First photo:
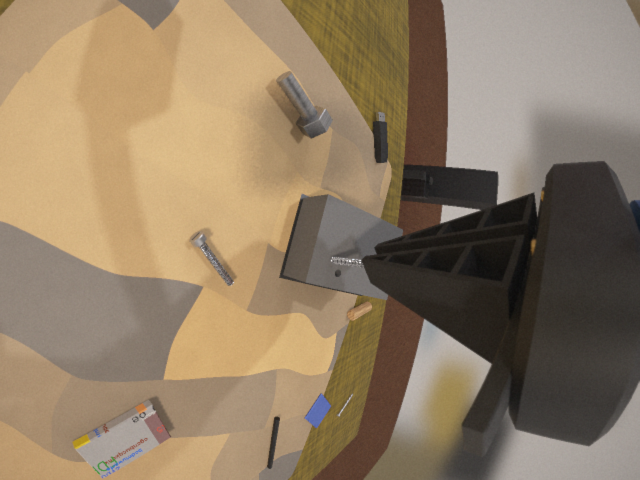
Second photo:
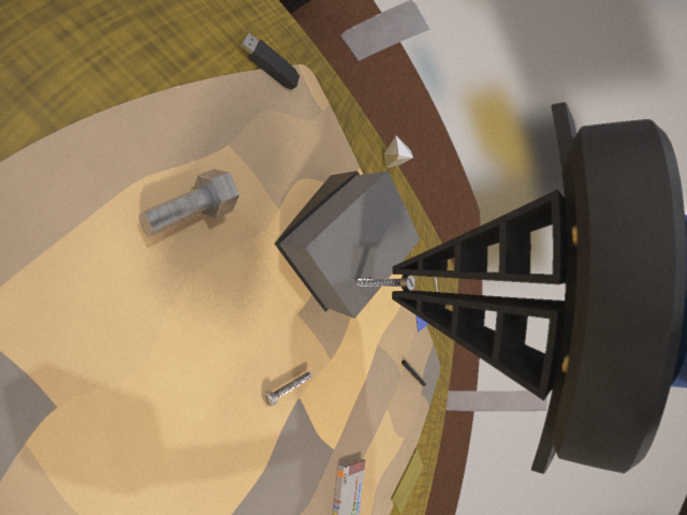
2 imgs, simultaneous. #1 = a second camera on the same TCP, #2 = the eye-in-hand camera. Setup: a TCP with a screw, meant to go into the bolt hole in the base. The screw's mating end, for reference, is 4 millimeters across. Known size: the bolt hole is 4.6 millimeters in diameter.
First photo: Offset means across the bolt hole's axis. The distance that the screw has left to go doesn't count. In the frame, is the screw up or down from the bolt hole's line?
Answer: It's up from the line in the frame.
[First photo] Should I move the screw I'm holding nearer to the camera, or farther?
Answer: I should move it farther.
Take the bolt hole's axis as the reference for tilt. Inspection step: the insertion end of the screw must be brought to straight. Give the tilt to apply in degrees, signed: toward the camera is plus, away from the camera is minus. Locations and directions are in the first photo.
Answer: -10°
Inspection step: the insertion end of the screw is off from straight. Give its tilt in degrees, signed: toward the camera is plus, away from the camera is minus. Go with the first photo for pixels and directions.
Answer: 10°
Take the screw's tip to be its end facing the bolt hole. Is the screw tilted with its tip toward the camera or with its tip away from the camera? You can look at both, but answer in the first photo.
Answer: It's tilted 10° with its tip toward the camera.
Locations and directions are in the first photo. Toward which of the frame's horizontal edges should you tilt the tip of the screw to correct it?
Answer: Toward the top edge
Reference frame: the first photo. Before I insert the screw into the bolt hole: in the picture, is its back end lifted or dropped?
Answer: Lifted
